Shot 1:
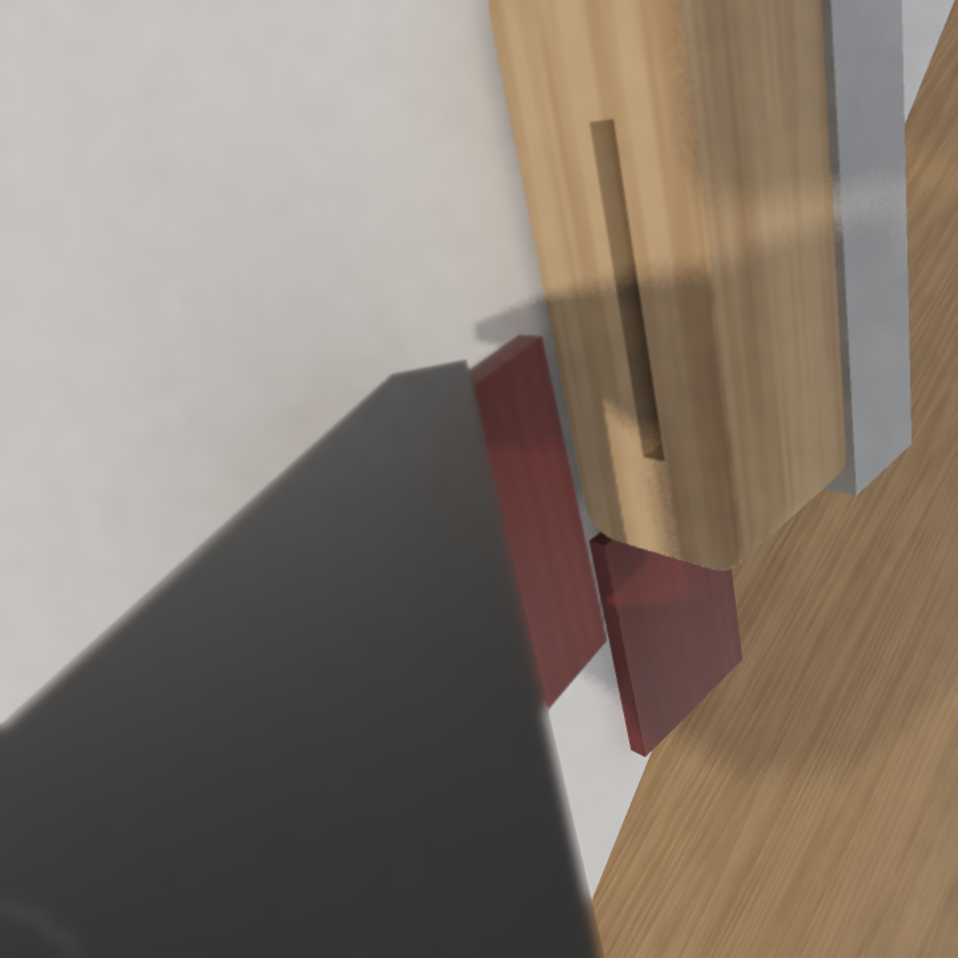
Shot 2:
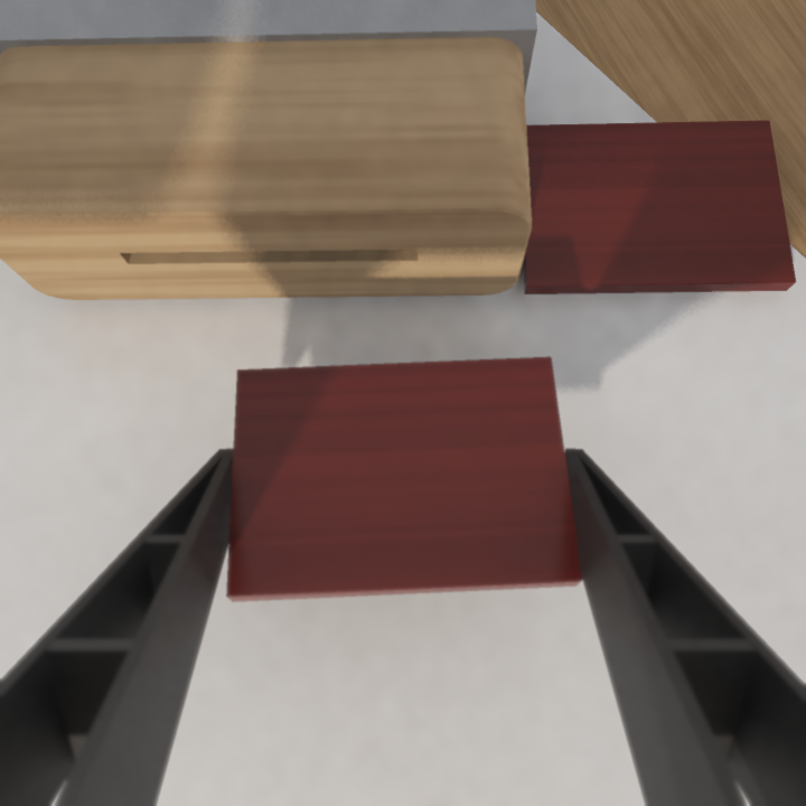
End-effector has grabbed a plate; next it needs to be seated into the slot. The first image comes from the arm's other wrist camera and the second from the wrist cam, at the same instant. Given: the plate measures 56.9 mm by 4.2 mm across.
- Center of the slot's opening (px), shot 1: x=629, y=303
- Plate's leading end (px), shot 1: x=567, y=499
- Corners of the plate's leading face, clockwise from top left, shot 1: x=519, y=334, x=542, y=335, x=607, y=640, x=587, y=633
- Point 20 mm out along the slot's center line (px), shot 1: x=548, y=348
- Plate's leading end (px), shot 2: x=394, y=367
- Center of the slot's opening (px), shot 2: x=270, y=256
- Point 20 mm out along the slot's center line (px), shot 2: x=264, y=353
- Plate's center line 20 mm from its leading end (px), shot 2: x=399, y=471
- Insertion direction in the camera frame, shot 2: [0.00, -0.96, 0.29]
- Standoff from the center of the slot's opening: 23.4 mm
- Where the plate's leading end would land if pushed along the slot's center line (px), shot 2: x=395, y=252
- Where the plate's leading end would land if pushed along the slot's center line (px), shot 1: x=655, y=438
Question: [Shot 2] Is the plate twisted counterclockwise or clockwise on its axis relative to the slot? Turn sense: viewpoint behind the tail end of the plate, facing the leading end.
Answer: Clockwise
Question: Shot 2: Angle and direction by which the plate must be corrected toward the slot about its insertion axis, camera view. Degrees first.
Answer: 2° counterclockwise
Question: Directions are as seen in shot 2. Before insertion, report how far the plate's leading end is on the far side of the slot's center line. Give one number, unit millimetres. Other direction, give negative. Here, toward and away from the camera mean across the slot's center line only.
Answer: -4.1
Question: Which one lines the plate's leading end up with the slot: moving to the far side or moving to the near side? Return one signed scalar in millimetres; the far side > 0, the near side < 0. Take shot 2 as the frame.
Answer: 4.1
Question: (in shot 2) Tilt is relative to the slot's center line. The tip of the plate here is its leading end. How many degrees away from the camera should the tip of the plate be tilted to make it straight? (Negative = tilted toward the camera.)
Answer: -8°
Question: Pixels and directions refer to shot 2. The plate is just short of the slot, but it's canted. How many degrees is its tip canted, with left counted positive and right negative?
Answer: +2°
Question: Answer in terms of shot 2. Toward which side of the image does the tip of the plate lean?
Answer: Left
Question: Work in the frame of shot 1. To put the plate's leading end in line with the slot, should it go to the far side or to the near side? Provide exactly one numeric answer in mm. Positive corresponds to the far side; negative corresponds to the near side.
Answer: -11.4
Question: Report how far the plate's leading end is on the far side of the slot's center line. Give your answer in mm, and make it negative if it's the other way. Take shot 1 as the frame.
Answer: 11.4
